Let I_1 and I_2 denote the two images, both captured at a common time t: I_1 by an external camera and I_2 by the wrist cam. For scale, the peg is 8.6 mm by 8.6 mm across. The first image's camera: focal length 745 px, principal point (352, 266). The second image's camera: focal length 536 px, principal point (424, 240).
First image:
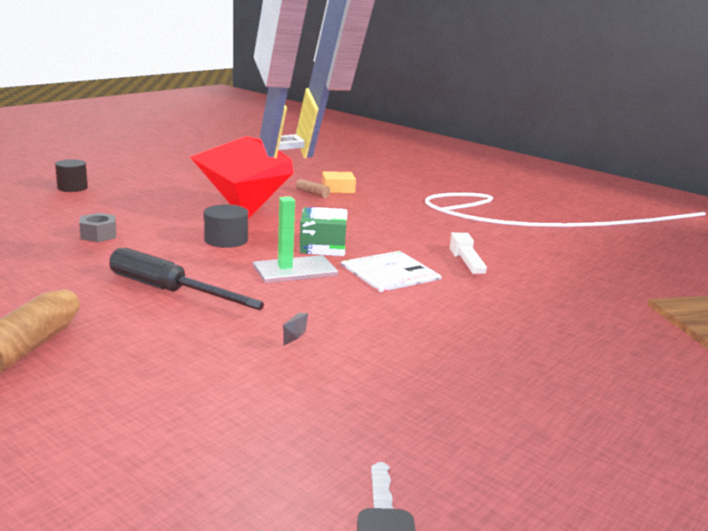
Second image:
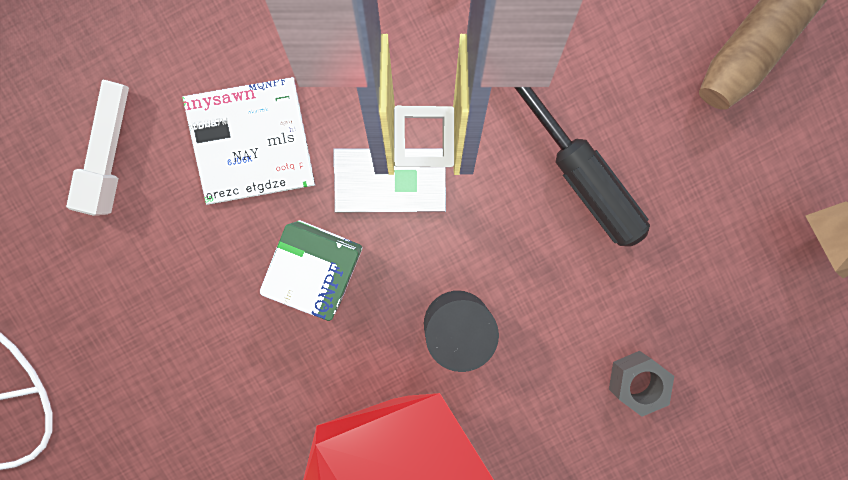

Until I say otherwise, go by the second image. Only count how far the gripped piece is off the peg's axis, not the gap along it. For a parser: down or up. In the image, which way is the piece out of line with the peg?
up
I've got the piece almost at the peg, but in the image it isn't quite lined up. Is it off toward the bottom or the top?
top
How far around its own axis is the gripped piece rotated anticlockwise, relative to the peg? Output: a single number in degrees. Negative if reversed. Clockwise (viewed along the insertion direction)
0
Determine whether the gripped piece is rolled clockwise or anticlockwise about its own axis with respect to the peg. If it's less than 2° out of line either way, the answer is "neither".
neither
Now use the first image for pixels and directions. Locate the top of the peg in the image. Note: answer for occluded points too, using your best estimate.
(287, 198)
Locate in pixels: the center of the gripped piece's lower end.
(287, 145)
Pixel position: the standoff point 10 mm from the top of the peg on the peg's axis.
(287, 184)
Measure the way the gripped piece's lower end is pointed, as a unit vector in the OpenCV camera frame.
[-0.01, 0.91, 0.41]
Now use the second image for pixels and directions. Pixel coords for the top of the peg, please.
(405, 180)
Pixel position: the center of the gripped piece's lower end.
(423, 137)
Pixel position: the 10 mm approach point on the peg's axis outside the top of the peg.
(405, 180)
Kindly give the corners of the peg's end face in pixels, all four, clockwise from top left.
(394, 169), (416, 169), (416, 192), (394, 192)
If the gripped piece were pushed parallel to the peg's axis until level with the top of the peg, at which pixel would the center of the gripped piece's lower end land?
(419, 147)
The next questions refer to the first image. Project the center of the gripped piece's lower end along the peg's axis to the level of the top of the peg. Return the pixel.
(285, 205)
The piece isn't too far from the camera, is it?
No, it isn't.
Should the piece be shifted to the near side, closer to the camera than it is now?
No
